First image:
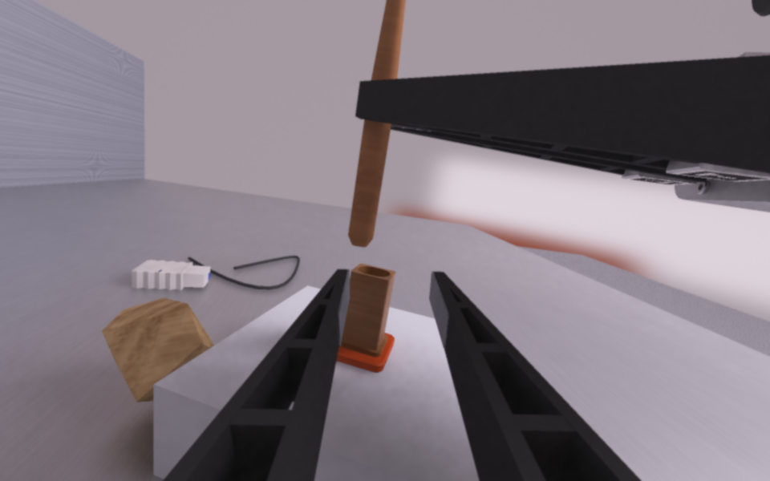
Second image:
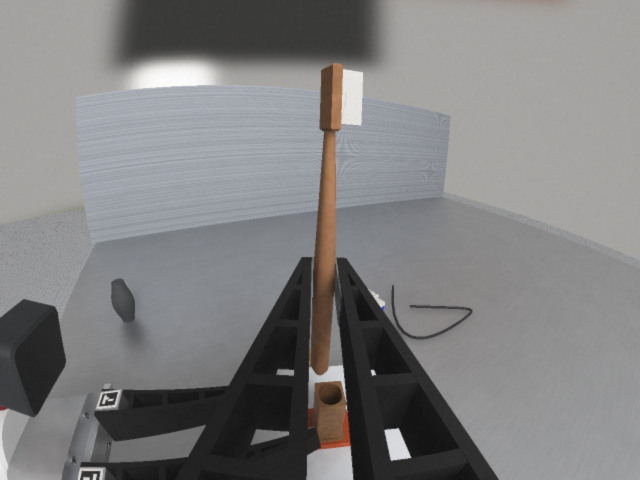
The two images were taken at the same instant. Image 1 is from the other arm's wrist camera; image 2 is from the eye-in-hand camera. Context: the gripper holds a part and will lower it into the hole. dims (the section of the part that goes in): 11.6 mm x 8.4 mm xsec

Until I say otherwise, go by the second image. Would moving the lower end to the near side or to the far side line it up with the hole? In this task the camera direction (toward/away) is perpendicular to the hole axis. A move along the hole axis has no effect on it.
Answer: near side
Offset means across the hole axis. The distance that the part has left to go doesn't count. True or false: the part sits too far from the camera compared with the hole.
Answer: True
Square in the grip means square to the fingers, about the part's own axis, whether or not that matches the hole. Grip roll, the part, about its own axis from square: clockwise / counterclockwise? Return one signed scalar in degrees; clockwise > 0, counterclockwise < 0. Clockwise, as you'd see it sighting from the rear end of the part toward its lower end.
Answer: -21
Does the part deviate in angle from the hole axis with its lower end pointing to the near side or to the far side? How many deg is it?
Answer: 0°
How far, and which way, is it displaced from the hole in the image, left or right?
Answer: 7.1 mm left
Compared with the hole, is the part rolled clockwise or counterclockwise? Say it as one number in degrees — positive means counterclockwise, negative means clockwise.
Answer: 15
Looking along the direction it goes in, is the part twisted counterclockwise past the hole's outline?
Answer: Yes.
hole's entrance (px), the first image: (374, 271)
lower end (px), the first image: (359, 245)
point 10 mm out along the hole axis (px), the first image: (377, 251)
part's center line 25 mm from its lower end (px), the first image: (367, 191)
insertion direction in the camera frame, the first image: [-0.16, 0.96, 0.22]
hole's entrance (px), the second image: (330, 393)
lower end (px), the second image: (319, 370)
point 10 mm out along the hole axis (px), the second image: (331, 382)
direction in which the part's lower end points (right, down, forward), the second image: [-0.03, 0.94, 0.34]
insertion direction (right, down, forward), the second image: [-0.03, 0.94, 0.34]
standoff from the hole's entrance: 12.4 mm
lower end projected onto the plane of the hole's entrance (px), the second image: (318, 384)
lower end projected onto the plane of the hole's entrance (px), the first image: (355, 270)
